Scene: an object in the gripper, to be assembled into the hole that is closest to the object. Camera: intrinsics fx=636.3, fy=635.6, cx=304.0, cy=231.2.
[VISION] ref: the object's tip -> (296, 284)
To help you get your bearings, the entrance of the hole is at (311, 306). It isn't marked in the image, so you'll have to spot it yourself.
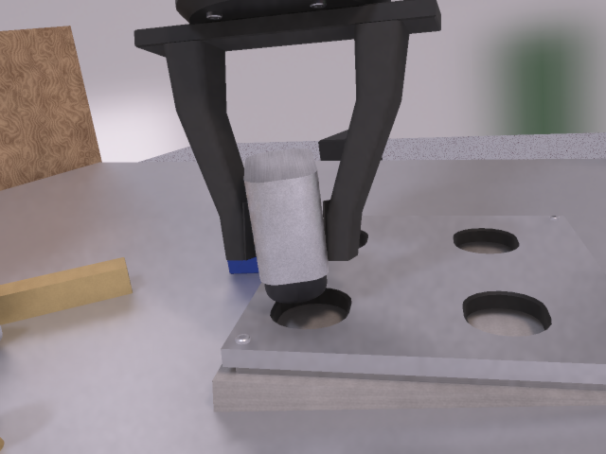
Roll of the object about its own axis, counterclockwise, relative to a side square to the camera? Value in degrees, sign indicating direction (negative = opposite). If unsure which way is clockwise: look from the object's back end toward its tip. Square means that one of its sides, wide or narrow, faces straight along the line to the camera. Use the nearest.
0
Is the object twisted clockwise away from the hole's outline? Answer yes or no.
No
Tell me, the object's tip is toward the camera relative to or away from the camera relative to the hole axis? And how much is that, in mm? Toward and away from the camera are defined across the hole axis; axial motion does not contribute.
Away, 5.8 mm
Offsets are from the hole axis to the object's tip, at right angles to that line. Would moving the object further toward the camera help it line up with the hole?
Yes
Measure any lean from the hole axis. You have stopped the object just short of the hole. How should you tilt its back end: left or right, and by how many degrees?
Right, 4°
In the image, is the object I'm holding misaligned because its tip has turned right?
Yes
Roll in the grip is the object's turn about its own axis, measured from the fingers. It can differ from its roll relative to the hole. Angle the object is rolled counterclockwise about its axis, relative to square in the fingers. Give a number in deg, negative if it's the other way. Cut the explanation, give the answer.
19
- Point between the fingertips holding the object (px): (292, 257)
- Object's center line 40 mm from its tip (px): (281, 175)
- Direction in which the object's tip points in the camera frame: [0.12, 0.92, 0.37]
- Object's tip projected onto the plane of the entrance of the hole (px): (297, 300)
